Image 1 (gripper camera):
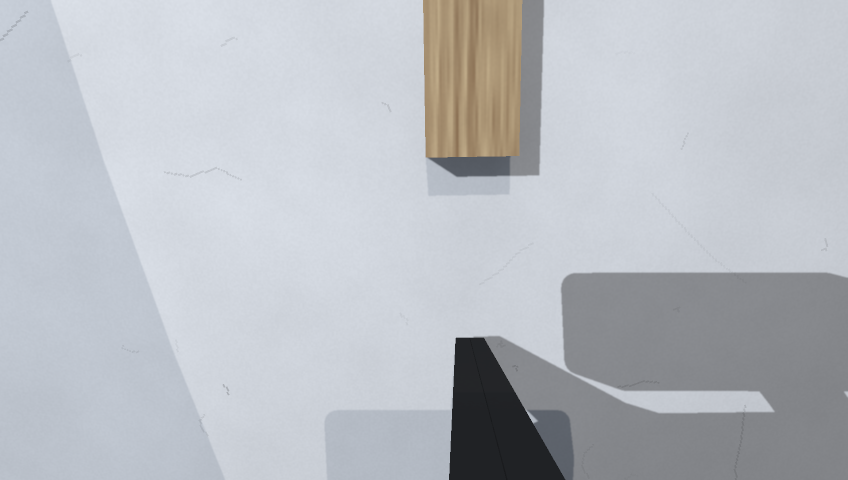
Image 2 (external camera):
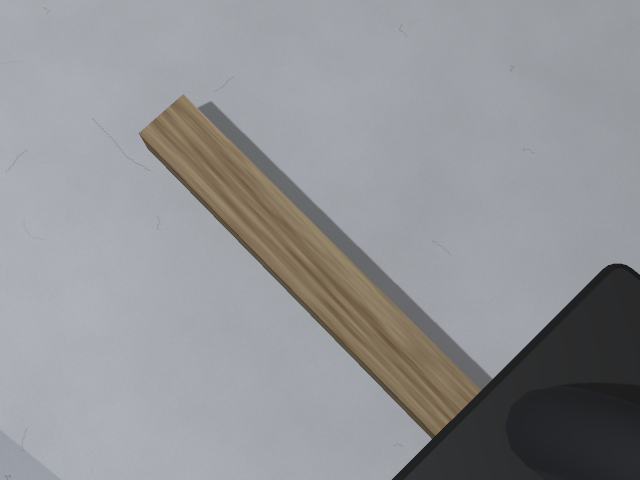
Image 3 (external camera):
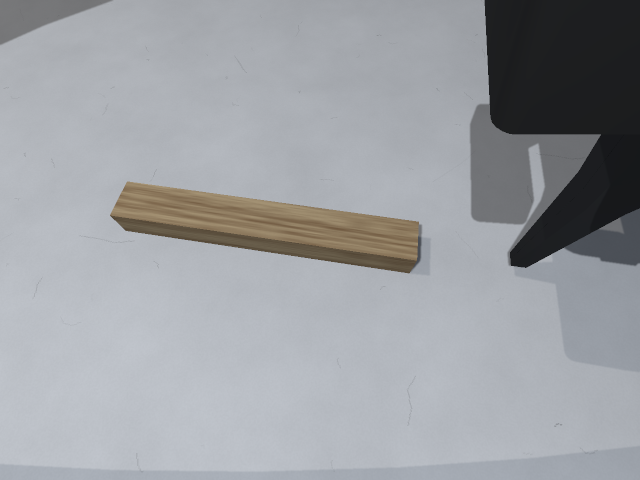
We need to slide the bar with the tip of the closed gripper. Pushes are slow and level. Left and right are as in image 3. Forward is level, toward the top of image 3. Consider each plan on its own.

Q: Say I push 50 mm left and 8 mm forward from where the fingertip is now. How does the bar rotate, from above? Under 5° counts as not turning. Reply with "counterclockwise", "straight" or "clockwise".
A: straight

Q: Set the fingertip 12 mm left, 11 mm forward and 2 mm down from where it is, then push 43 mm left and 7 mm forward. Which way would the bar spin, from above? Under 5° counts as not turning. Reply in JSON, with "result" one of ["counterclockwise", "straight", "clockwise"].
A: {"result": "straight"}

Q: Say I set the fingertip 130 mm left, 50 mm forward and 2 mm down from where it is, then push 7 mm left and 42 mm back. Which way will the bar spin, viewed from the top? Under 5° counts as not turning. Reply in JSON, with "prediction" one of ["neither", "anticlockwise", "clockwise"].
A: {"prediction": "anticlockwise"}

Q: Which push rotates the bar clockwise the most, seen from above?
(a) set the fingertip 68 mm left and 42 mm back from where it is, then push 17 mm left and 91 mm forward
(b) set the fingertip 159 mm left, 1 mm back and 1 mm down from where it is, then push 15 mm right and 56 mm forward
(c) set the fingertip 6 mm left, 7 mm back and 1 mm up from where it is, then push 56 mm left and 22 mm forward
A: (b)

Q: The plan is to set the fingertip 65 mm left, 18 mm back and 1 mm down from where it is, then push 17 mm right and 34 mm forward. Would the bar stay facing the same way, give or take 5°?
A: No.

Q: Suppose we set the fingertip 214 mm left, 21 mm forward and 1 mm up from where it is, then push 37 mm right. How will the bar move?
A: It slides along with almost no turn.
